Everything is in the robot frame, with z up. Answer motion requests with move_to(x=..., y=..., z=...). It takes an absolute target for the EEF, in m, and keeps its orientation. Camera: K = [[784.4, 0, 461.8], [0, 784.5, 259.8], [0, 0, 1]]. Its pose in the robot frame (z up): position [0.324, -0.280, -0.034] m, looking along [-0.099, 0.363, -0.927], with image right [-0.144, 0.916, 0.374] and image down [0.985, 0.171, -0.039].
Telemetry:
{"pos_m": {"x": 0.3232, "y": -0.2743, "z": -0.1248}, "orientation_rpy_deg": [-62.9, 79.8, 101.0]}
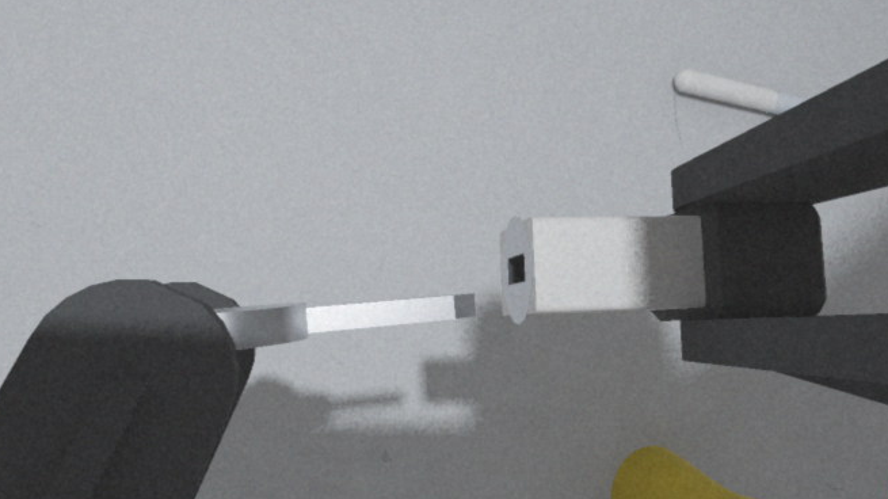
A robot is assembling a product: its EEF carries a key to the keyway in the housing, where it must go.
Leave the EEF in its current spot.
move_to(x=0.3232, y=-0.2743, z=-0.1248)
